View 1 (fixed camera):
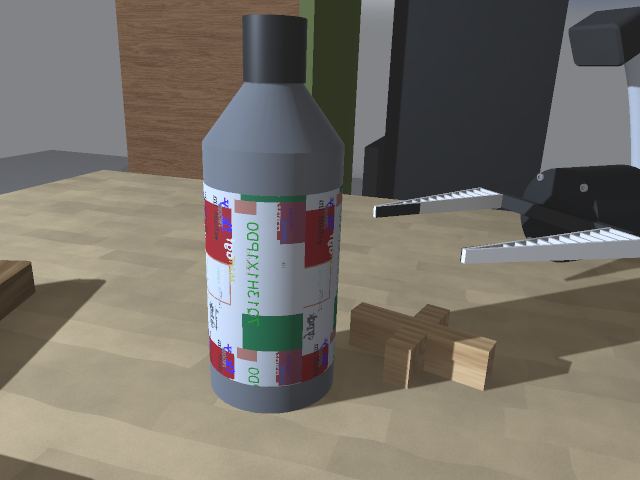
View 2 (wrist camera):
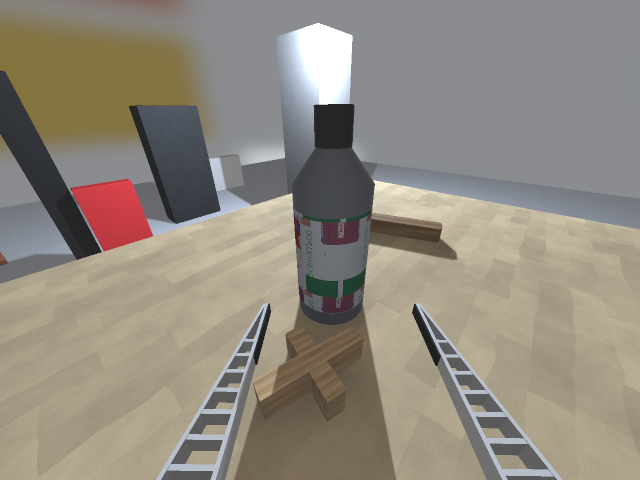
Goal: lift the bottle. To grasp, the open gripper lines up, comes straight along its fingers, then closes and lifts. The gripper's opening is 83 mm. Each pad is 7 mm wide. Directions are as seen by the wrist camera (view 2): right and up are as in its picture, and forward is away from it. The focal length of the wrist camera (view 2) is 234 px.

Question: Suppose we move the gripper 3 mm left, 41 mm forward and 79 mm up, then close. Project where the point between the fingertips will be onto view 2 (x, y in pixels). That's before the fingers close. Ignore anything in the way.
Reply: [332, 188]

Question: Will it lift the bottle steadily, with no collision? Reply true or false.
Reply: true
